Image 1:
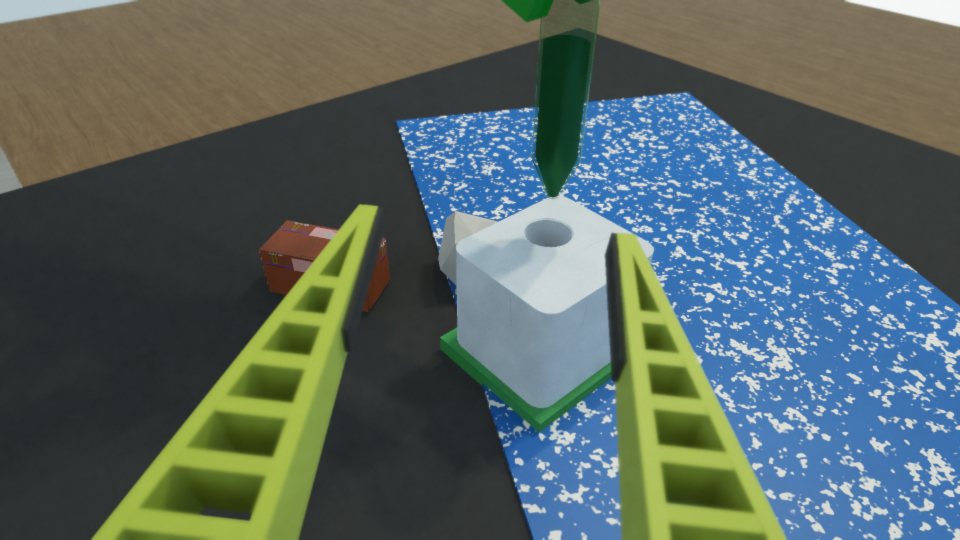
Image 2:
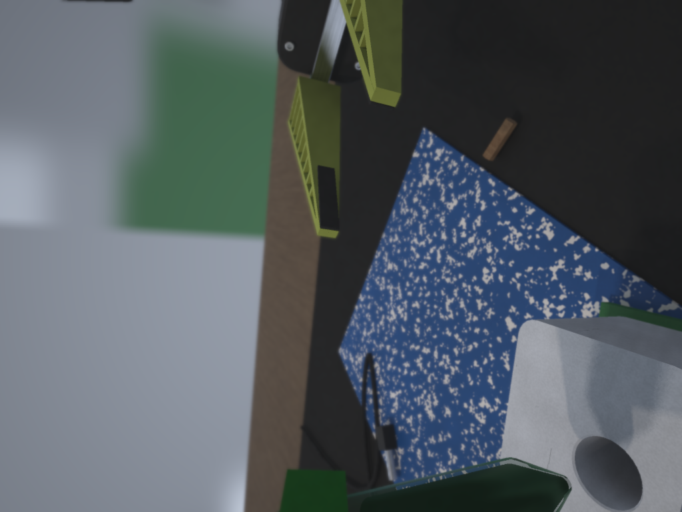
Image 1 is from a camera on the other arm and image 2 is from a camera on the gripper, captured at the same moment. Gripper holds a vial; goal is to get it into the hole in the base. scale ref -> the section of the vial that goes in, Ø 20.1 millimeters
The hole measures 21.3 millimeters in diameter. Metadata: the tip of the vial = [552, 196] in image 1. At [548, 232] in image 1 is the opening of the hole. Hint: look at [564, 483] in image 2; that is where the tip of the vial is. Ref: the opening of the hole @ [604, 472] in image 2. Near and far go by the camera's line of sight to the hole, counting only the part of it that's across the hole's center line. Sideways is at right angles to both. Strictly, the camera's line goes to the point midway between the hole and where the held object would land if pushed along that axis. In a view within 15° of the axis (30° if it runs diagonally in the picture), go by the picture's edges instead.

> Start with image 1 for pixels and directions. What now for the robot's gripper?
It's lined up and straight, so guide it straight in.
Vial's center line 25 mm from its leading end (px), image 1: [557, 142]
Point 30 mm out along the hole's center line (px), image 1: [553, 172]
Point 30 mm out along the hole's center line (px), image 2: [538, 491]
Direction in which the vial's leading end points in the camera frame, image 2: [0.91, 0.04, 0.42]
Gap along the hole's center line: 18.7 mm
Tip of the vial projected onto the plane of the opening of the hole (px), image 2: [603, 472]
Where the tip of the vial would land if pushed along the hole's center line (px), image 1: [549, 232]
